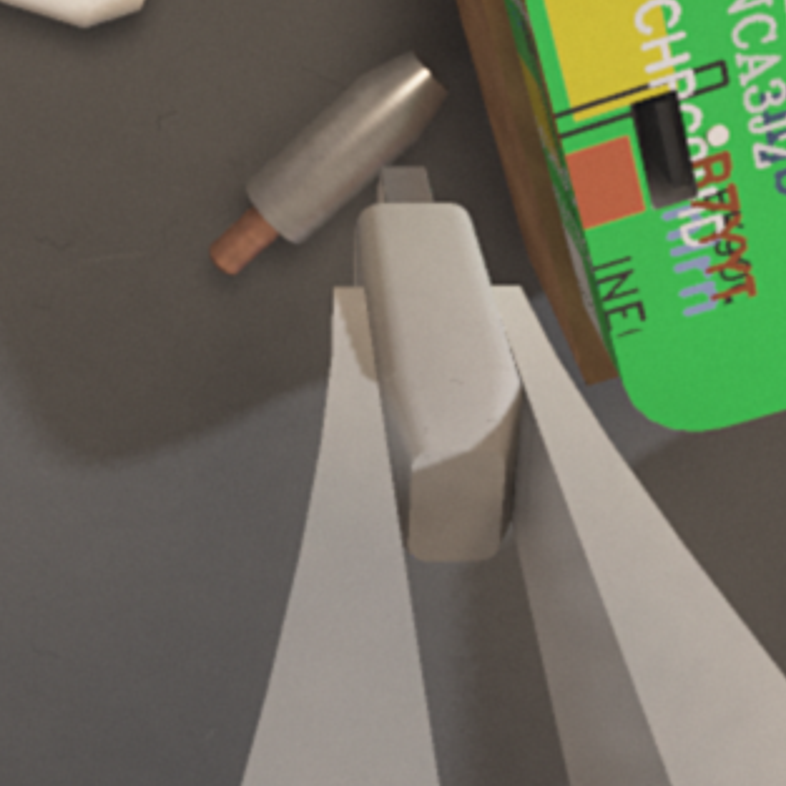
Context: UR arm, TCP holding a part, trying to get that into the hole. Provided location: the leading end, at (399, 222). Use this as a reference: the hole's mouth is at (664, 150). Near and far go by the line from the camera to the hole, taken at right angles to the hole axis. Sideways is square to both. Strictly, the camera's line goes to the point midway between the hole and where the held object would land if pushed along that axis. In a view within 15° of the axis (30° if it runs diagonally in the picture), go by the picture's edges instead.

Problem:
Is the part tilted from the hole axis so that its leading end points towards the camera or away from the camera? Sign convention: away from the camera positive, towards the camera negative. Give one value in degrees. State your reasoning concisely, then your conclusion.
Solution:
If it were straight, the part would be seen about 27° from end-on
It's seen about 25° from end-on
Its tail end leans 27 - 25 = 2° towards the camera, so its leading end points away from the camera
=> 2
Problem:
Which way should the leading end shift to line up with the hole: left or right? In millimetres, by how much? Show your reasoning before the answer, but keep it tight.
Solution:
Leading end at (399, 222), hole at (664, 150)
Gap along the axis ≈ 1.5 mm
Pushed straight in, it lands at (398, 215)
Its miss has a component of 267.3 px left
Scale that way ≈ 10.26 px/mm
Offset = 267.3 / 10.26 = 26.1 mm
=> right, 26.1 mm
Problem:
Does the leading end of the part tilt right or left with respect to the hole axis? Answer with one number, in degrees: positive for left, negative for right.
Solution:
-1
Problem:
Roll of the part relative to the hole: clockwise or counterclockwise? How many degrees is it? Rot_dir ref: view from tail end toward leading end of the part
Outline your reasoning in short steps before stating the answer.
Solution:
Across its leading end, its midline runs from (377, 222) to (422, 222)
Matched to the hole, that would run from (378, 228) to (421, 215)
So it's rolled about 18° clockwise
=> clockwise, 18°
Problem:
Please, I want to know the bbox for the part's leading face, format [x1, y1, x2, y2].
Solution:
[375, 165, 425, 276]
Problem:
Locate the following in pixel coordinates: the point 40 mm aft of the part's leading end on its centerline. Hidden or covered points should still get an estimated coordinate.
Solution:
(444, 446)
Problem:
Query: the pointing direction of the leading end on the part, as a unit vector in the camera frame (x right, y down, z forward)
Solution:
[0.01, -0.45, 0.89]
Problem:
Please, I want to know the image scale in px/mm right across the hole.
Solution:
10.5
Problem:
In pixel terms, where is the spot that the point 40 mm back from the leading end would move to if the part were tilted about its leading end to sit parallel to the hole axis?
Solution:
(467, 459)
